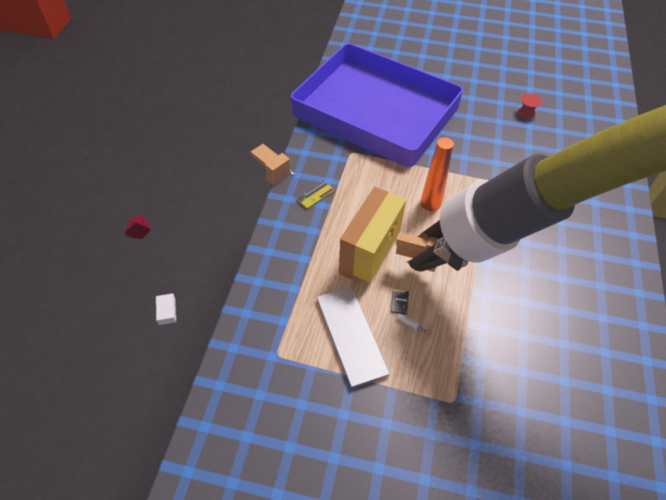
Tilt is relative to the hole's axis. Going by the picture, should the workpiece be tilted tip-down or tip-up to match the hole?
tip-up
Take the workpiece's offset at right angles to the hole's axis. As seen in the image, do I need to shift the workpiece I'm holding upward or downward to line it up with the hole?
upward
